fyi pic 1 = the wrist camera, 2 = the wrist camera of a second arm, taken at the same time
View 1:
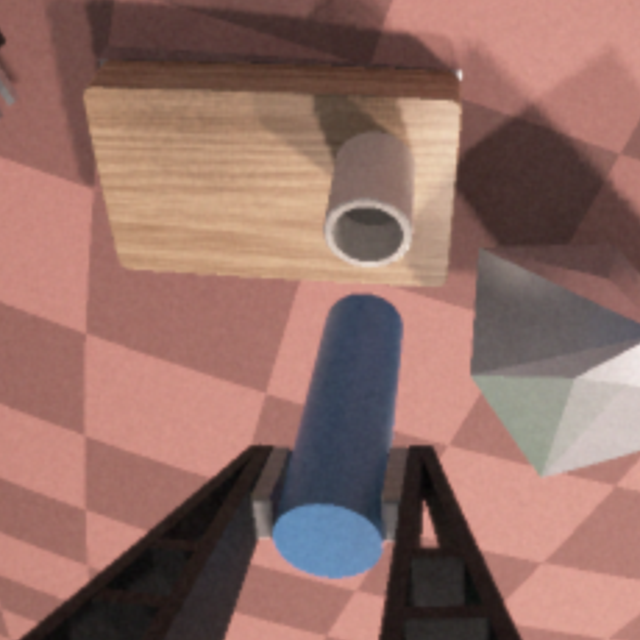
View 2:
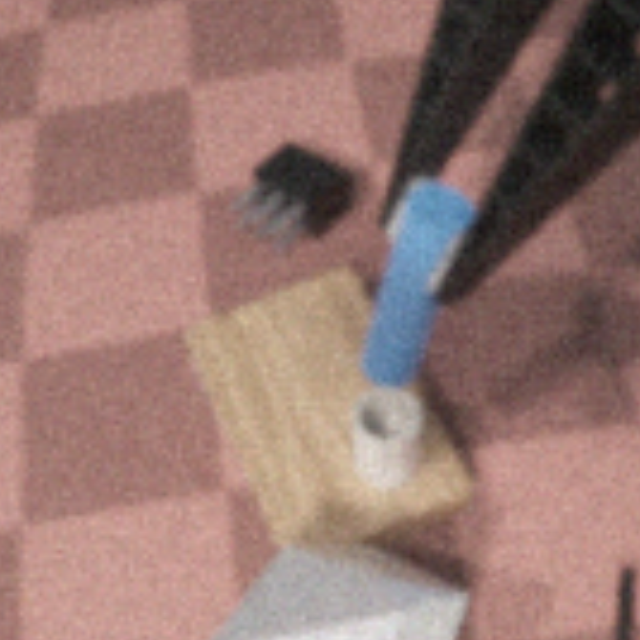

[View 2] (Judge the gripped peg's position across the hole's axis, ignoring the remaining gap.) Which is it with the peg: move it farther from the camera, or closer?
Move it farther from the camera, 1 mm.
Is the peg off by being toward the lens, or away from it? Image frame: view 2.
Toward the lens, 1 mm.
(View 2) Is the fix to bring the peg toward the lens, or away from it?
Away from the lens, 1 mm.
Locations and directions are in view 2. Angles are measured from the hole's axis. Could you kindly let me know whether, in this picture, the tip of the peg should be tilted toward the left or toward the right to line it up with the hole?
The tip should be tilted toward the right.
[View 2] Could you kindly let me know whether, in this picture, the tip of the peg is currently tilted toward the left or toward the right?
The tip is tilted toward the left.
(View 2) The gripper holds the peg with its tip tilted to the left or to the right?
The tip is tilted to the left.
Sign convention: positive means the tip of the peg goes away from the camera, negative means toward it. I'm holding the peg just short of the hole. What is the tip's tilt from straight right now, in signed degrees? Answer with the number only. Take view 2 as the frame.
-7
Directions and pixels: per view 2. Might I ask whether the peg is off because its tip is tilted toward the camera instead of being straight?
Yes
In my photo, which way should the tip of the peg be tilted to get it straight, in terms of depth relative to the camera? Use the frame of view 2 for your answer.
Away from the camera
